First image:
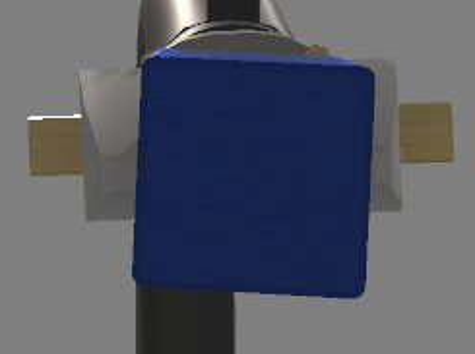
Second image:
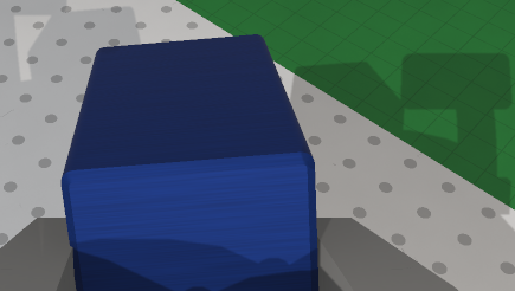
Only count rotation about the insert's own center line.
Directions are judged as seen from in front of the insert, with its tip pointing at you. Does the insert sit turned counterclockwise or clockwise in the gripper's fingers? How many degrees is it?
clockwise, 5.1 deg

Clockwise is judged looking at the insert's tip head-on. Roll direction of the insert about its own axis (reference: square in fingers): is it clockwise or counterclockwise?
clockwise

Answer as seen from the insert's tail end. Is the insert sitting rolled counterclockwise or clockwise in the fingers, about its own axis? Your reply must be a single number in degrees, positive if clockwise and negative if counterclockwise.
-5.1

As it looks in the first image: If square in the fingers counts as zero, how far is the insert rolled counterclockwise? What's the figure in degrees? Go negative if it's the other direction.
-5.1
